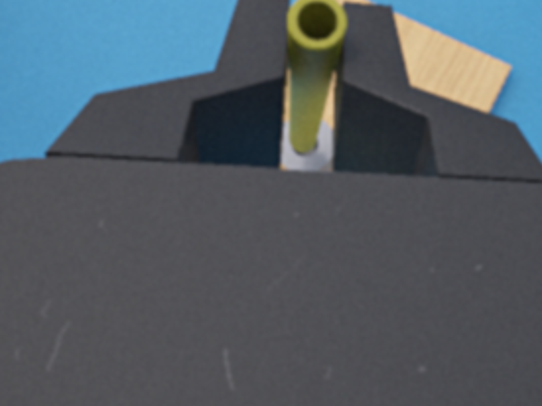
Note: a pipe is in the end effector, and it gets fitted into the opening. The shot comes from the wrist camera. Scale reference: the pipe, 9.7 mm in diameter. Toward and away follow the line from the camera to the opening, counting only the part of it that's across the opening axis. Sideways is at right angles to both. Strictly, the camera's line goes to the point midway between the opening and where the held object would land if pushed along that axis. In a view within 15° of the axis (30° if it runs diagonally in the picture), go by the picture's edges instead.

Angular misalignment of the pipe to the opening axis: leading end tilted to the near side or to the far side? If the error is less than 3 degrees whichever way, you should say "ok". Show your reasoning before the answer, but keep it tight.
Leading end at [302, 139]
50 mm back along its center line: [306, 111]
If it were straight, that would be at [275, 94]
The difference has a component of 29.7 px to the near side
At about 3.41 px/mm, that's 29.7 / 3.41 = 8.7 mm
Its tail end leans asin(8.7 / 50) = 10° that way, so its leading end points to the far side
Final answer: Far side
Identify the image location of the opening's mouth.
[305, 143]
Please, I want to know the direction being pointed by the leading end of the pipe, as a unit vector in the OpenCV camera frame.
[-0.13, 0.11, 0.99]
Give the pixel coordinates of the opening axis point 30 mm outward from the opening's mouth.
[291, 121]
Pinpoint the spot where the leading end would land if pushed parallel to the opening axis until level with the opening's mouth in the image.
[308, 147]
